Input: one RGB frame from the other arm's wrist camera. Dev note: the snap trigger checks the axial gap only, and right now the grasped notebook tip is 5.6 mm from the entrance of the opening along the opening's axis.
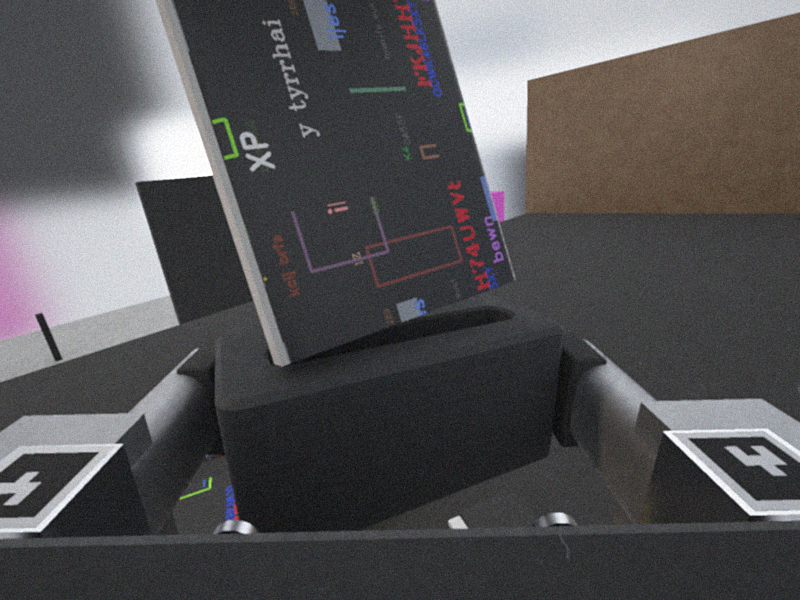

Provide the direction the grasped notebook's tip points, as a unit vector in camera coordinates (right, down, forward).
[0.29, 0.95, 0.06]
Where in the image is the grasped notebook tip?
(411, 316)
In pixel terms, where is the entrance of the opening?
(401, 330)
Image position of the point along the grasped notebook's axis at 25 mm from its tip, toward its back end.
(379, 211)
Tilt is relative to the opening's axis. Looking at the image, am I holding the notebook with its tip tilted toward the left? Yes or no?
No
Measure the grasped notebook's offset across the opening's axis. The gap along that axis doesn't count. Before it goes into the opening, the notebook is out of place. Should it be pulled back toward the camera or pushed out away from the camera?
Pushed out
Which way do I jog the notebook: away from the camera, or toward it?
away
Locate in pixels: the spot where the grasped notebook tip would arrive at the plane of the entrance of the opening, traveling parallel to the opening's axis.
(411, 338)
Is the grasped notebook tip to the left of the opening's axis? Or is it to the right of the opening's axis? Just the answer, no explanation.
Right
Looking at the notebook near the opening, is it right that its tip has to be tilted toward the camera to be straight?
No
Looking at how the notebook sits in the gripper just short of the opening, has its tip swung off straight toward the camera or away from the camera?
Its tip has swung 14° toward the camera.
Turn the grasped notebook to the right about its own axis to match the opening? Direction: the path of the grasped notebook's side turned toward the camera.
No
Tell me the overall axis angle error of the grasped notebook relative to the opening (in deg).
21
